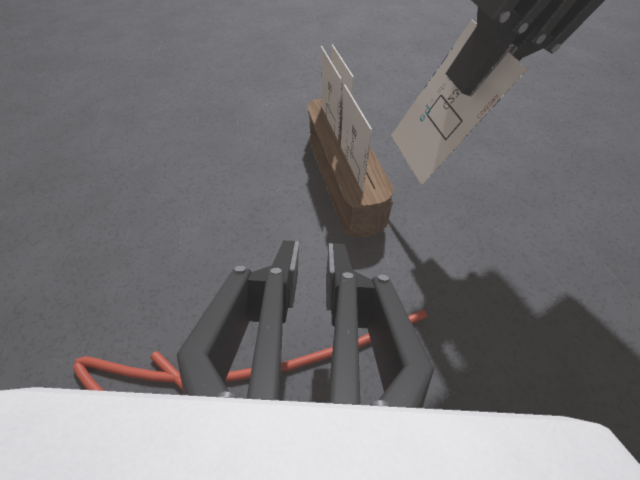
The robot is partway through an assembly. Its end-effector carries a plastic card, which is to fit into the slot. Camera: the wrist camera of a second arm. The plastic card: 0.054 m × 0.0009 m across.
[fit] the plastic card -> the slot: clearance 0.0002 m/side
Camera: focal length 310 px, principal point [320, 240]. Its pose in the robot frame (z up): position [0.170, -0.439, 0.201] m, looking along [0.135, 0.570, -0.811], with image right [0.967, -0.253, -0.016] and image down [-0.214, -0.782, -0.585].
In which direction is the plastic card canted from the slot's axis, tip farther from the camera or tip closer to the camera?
closer

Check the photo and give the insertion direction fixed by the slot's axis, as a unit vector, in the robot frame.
[0.00, 0.00, -1.00]

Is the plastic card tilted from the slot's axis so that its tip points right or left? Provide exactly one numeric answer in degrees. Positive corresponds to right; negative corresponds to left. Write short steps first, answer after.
Tip at [405, 158]
50 mm back along its center line: [452, 100]
If it were straight, that would be at [422, 95]
The difference has a component of 32.0 px right
At about 1.63 px/mm, that's 32.0 / 1.63 = 19.6 mm
Its rear end leans asin(19.6 / 50) = 23° that way, so its tip points left
Answer: -23

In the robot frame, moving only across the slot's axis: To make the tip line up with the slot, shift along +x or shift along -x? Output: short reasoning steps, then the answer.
Move right ≈ -31.3 mm, along [0.88, -0.48, 0.00]
Move farther from the camera ≈ -5.8 mm, along [0.48, 0.88, 0.00]
x: -31.3 × 0.88 + -5.8 × 0.48 = -30.3 mm
Answer: -x

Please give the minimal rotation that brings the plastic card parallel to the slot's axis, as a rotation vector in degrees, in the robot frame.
[-4, -24, 0]

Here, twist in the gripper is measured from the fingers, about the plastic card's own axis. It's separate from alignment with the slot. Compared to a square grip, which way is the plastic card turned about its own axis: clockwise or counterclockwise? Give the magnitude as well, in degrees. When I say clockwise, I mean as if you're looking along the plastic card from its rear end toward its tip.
counterclockwise, 3 degrees

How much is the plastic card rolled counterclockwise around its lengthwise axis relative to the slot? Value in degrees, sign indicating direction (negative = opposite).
3

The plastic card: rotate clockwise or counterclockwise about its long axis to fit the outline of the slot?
clockwise
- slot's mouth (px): [362, 165]
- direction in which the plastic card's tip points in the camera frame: [-0.40, 0.57, 0.72]
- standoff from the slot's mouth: 7.2 mm
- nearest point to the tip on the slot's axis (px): [363, 157]
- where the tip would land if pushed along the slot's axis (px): [403, 166]
